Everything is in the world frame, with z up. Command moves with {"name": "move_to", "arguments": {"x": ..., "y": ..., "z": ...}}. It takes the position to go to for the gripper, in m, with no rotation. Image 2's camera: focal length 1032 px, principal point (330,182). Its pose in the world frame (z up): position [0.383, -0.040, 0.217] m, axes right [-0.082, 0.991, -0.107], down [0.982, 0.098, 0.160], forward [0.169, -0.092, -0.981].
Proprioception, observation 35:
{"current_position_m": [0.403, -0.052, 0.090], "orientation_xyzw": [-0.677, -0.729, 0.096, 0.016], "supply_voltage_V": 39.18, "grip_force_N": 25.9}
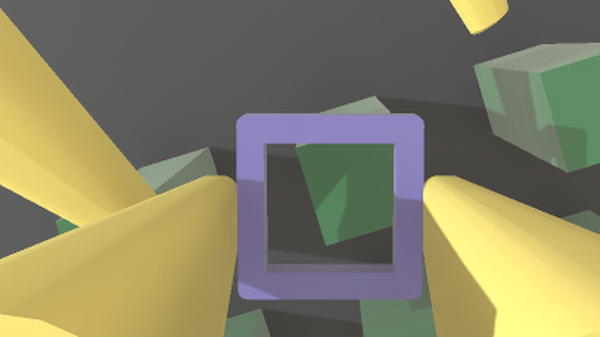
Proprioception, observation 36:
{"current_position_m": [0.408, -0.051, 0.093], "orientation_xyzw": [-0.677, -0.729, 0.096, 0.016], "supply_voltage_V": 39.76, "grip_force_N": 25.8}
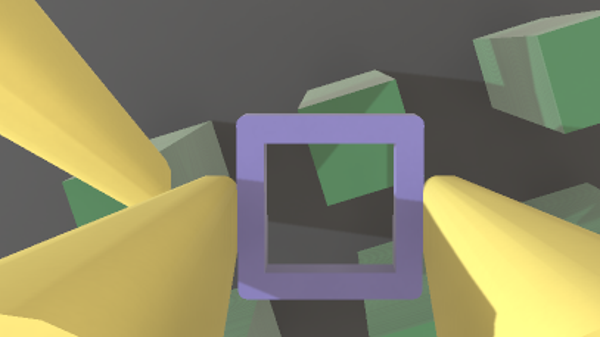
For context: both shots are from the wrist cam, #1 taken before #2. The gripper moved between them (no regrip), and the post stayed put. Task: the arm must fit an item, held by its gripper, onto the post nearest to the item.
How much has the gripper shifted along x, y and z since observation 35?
[0.005, 0.001, 0.003]
